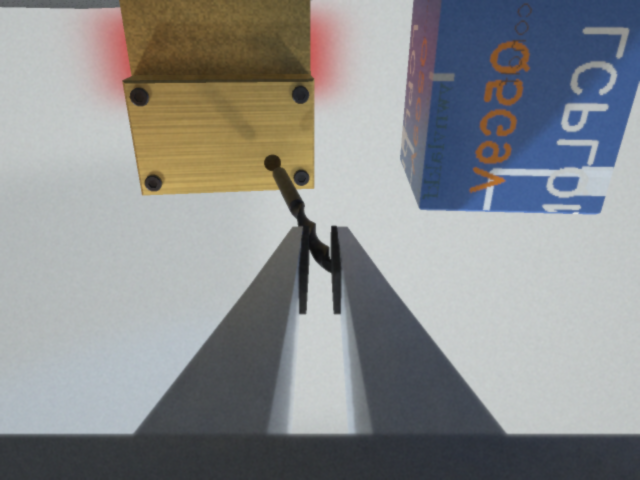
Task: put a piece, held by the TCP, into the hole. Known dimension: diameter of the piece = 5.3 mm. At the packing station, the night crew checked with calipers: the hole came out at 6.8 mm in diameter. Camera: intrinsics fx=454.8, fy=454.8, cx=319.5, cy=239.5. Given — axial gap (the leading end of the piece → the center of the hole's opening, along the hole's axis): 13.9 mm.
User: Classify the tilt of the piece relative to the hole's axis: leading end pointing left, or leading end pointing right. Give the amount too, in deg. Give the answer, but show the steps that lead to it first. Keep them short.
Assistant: Leading end at (279, 173)
50 mm back along its center line: (315, 242)
If it were straight, that would be at (289, 228)
The difference has a component of 23.9 px right
At about 3.63 px/mm, that's 23.9 / 3.63 = 6.6 mm
Its back end leans asin(6.6 / 50) = 8° that way, so its leading end points left
Answer: 8° left
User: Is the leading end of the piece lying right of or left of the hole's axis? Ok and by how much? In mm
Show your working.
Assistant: Leading end at (279, 173), hole at (272, 162)
Gap along the axis ≈ 13.9 mm
Pushed straight in, it lands at (277, 162)
Its miss has a component of 4.5 px right
Scale that way ≈ 2.53 px/mm
Offset = 4.5 / 2.53 = 1.8 mm
Answer: 1.8 mm right
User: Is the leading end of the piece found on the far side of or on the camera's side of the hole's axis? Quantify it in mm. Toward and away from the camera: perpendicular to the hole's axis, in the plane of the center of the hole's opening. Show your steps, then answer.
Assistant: Leading end at (279, 173), hole at (272, 162)
Gap along the axis ≈ 13.9 mm
Pushed straight in, it lands at (277, 162)
Its miss has a component of 0.6 px away from the camera
Scale that way ≈ 2.46 px/mm
Offset = 0.6 / 2.46 = 0.2 mm
Answer: 0.2 mm to the far side
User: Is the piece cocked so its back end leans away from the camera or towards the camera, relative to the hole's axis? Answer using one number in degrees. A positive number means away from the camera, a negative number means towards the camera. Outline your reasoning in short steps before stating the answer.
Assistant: Leading end at (279, 173)
50 mm back along its center line: (315, 242)
If it were straight, that would be at (289, 228)
The difference has a component of 19.5 px away from the camera
At about 3.27 px/mm, that's 19.5 / 3.27 = 6.0 mm
Its back end leans asin(6.0 / 50) = 7° that way, so its leading end points towards the camera
Answer: +7
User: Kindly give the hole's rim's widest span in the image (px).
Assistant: 17
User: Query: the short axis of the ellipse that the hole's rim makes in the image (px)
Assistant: 17
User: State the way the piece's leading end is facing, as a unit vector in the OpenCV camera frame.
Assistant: [-0.28, -0.51, 0.82]
